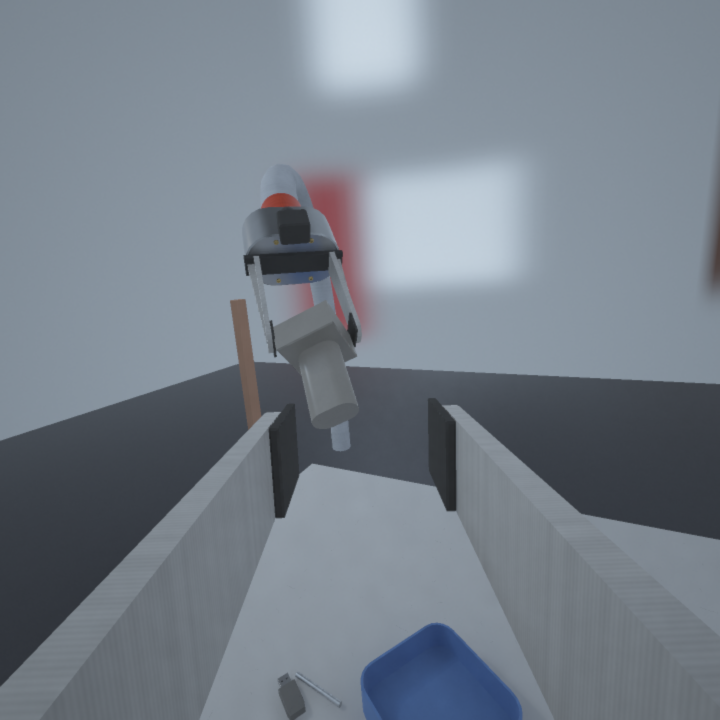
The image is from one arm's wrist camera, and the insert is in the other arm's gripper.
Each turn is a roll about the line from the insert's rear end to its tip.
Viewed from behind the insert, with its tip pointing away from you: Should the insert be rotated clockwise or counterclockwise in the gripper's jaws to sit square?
Counterclockwise
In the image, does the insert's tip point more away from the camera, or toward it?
Toward
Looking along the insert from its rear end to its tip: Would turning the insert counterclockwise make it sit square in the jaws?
Yes
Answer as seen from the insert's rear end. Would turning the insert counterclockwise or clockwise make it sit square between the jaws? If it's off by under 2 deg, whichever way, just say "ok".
Counterclockwise
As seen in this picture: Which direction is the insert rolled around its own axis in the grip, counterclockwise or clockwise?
Counterclockwise
